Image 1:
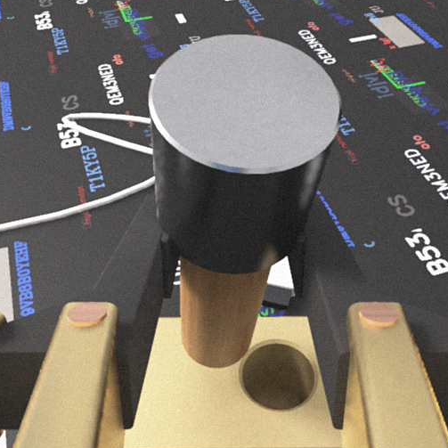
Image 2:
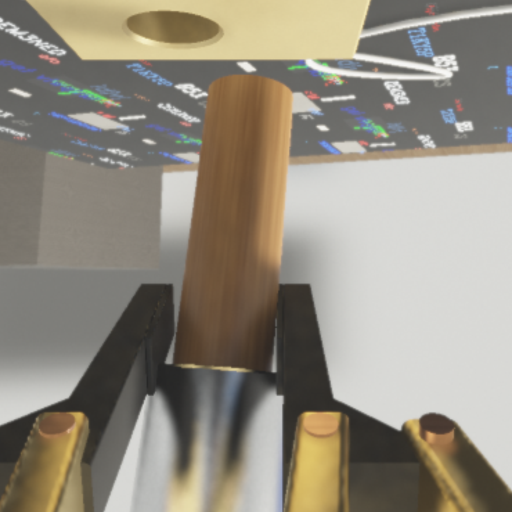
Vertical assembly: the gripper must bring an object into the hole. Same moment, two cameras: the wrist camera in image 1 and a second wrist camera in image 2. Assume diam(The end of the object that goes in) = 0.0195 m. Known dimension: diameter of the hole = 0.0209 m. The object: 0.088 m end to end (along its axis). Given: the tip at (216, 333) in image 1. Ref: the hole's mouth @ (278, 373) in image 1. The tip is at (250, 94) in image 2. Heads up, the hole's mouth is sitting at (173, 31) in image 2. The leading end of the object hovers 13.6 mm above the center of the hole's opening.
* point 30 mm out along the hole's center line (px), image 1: (285, 314)
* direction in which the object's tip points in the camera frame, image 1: [-0.07, 0.55, 0.83]
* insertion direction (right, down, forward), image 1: [0.00, 0.69, 0.72]
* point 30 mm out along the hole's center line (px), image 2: (168, 161)
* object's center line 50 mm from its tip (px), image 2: (227, 318)
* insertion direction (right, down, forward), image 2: [0.00, -0.98, 0.21]
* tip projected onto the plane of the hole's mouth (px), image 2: (251, 39)
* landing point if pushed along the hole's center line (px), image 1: (217, 358)

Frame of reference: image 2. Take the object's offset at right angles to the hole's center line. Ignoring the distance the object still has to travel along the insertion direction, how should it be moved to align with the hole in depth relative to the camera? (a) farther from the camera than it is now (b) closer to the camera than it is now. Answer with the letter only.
b

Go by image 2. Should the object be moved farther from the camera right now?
No

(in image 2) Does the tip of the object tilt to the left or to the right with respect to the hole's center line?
right

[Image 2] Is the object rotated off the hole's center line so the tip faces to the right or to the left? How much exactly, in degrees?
right, 5°

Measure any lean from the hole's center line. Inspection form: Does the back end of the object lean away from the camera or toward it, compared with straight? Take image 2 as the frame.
The back end leans 10° toward the camera.
